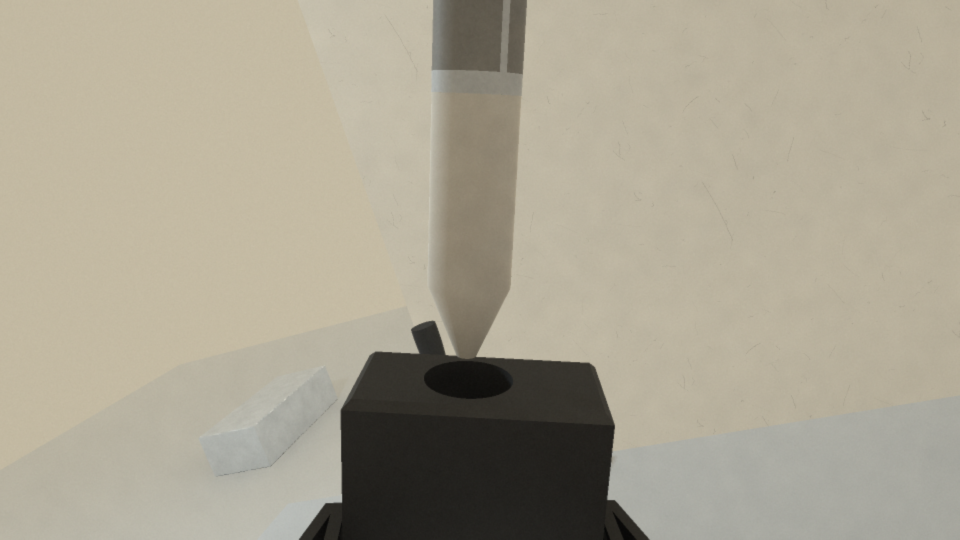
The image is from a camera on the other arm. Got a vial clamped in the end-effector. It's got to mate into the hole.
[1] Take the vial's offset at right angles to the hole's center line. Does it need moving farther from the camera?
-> No.
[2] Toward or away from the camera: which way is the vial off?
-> Away from the camera
